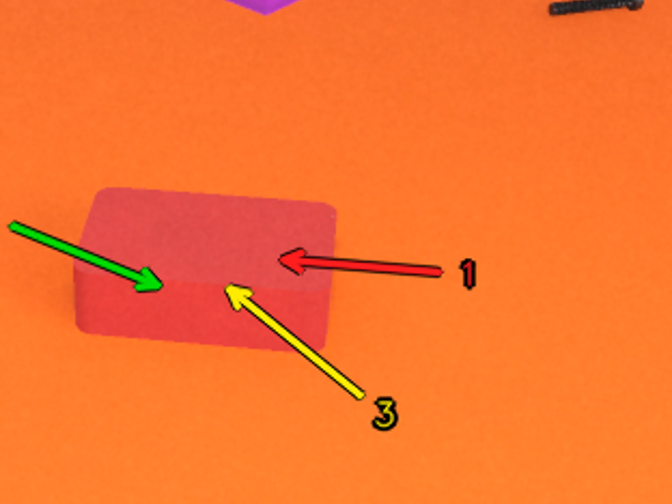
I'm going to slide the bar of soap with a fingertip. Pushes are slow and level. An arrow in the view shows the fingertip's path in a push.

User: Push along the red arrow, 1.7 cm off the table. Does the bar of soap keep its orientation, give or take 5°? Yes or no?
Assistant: Yes
